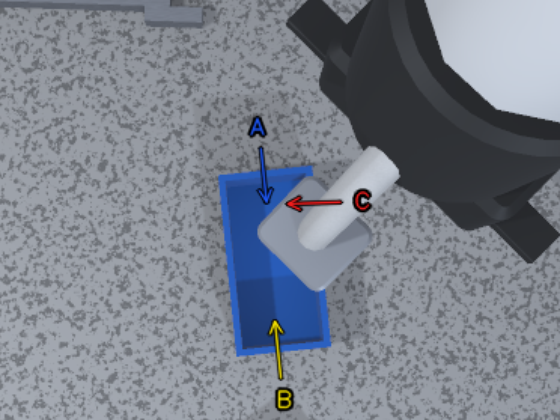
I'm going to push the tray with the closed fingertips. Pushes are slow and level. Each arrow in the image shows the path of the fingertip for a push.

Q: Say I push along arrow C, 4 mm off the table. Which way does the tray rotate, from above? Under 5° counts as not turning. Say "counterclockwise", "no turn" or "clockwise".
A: counterclockwise
